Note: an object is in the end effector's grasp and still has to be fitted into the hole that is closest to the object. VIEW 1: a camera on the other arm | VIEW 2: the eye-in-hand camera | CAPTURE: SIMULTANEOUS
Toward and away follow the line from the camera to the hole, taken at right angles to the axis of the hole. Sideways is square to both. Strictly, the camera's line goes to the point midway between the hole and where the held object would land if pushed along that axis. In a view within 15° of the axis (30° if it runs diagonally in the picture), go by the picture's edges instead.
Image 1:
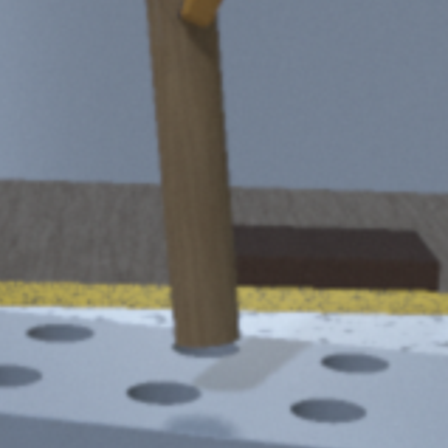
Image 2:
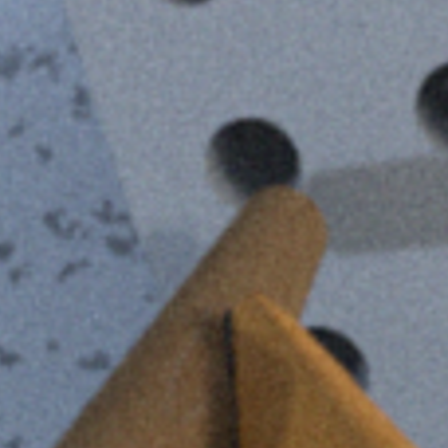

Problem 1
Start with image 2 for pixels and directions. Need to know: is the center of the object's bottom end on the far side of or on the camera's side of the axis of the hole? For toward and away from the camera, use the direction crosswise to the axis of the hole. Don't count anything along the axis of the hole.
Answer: far side
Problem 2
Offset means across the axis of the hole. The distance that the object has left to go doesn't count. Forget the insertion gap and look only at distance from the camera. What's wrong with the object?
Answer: Too far from the camera.
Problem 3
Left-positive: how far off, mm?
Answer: -8.2 mm
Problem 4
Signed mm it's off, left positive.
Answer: -8.2 mm
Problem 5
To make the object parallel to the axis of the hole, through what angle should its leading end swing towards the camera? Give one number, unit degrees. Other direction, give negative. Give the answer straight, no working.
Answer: +7.0
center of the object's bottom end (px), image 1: (207,340)
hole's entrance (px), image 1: (164,393)
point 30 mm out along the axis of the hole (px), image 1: (165,247)
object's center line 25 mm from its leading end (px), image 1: (198,216)
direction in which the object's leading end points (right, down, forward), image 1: [0.05, 0.95, 0.32]
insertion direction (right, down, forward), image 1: [-0.05, 0.92, 0.38]
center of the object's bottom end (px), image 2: (281,233)
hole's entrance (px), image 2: (252,165)
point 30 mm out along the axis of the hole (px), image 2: (213,233)
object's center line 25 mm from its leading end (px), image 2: (255,278)
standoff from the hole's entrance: 10.9 mm
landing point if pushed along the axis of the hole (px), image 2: (291,208)
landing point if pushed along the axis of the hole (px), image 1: (206,391)
